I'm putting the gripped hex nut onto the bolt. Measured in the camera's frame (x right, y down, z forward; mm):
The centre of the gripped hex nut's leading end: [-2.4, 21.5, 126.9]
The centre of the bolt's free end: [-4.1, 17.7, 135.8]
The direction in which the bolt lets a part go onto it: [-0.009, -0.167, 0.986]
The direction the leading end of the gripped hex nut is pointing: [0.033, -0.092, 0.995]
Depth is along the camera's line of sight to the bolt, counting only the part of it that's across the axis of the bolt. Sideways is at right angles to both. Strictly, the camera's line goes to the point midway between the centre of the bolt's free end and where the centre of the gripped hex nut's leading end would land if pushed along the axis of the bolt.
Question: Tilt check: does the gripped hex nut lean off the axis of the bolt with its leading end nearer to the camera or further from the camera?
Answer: further
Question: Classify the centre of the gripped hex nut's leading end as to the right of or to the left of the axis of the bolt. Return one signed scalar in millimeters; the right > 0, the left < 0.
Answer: 2
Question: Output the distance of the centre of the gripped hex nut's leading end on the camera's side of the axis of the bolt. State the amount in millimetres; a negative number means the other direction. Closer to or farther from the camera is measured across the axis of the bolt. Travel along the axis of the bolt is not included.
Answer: -2
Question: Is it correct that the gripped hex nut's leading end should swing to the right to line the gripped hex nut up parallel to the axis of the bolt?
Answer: no
